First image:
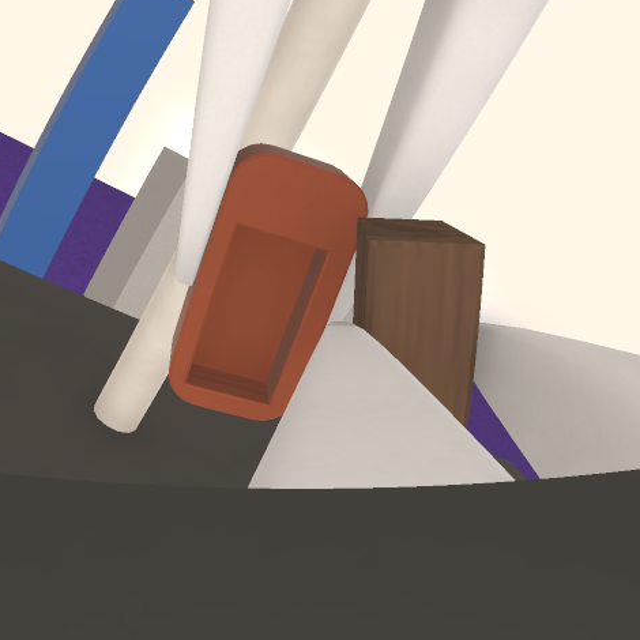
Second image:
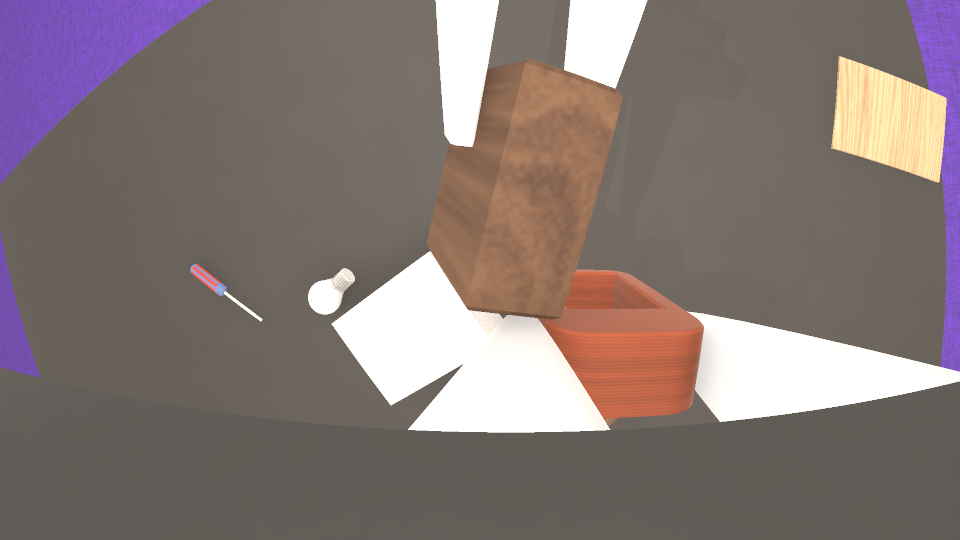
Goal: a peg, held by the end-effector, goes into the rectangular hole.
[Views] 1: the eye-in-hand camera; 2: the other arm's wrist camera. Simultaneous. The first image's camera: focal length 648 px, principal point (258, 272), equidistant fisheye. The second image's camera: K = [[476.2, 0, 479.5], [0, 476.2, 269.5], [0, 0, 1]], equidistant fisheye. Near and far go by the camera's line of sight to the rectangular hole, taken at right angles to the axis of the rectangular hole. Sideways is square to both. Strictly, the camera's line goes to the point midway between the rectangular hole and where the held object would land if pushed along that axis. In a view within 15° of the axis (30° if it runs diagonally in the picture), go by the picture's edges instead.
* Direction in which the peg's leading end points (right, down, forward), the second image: [-0.23, 0.94, 0.26]
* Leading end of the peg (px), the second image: (483, 280)
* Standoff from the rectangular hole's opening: 4.3 mm
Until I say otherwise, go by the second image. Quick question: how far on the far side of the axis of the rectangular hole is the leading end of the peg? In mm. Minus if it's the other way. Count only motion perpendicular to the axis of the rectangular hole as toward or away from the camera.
-18.0
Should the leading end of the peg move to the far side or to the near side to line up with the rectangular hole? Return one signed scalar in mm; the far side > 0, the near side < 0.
18.0
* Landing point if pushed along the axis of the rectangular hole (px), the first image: (389, 295)
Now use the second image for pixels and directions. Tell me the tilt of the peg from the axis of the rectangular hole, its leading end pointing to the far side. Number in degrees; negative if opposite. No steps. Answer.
4
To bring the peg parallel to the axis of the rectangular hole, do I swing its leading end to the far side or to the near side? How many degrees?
4° to the near side
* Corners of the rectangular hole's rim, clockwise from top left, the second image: (544, 271), (614, 272), (663, 307), (568, 308)
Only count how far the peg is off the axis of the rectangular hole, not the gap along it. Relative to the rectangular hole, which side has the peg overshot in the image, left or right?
Left
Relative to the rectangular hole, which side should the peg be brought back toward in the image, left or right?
Right
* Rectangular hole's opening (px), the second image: (595, 287)
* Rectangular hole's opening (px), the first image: (254, 321)
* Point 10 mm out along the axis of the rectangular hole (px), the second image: (598, 246)
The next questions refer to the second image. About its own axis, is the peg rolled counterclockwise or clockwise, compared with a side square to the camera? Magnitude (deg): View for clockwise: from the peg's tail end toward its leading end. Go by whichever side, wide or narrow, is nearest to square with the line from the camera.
21° counterclockwise
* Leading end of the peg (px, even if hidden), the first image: (394, 302)
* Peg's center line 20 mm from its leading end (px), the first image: (405, 325)
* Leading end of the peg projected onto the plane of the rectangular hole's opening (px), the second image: (483, 300)
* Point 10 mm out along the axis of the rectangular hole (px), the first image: (257, 340)
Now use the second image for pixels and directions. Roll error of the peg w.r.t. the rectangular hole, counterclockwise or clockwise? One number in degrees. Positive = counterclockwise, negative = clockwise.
18
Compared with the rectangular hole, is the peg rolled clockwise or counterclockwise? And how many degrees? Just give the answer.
18° counterclockwise
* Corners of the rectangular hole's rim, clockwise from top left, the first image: (237, 225), (328, 253), (269, 406), (185, 384)
